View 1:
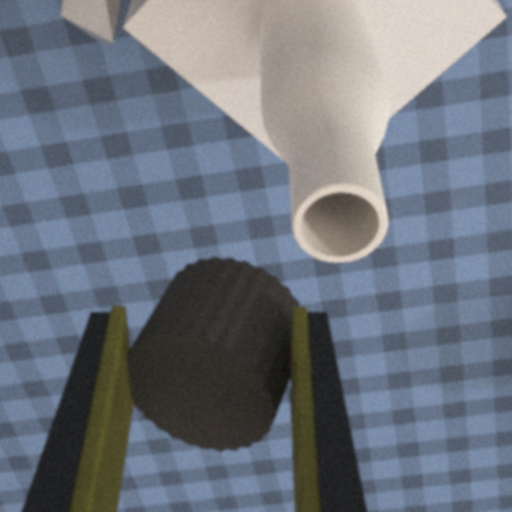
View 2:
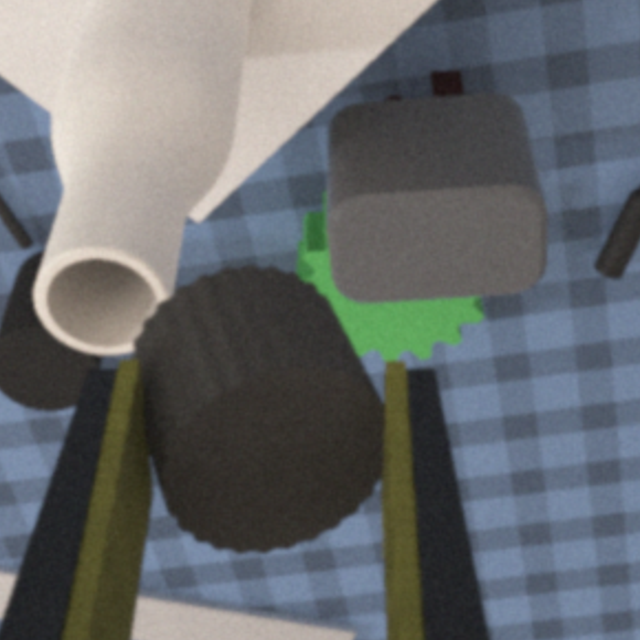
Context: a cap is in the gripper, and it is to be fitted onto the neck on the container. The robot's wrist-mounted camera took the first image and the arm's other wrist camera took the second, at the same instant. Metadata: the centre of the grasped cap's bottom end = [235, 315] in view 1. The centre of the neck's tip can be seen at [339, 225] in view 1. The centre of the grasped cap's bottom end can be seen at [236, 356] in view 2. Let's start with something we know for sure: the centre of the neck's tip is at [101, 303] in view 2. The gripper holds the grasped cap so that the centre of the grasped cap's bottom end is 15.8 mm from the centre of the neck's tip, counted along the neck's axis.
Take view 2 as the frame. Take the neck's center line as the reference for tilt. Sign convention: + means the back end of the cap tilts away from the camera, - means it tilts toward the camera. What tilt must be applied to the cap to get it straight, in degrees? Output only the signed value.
+5
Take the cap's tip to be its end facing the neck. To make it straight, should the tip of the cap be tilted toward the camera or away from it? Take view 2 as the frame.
The tip should be tilted 5° toward the camera.
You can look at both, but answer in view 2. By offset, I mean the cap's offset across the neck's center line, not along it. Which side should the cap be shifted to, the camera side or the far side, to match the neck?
The far side, 8.5 mm.
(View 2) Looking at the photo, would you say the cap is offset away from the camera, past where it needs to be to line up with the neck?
No
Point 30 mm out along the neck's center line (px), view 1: [356, 354]
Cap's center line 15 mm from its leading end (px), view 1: [201, 386]
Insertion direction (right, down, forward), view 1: [0.01, -0.57, 0.82]
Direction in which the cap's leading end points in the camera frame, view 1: [0.30, -0.57, 0.77]
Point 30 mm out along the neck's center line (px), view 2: [55, 497]
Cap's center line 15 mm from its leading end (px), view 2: [275, 453]
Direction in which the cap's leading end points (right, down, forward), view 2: [-0.29, -0.52, 0.81]
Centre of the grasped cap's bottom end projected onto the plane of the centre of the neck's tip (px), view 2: [245, 265]
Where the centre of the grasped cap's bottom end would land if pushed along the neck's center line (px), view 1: [237, 252]
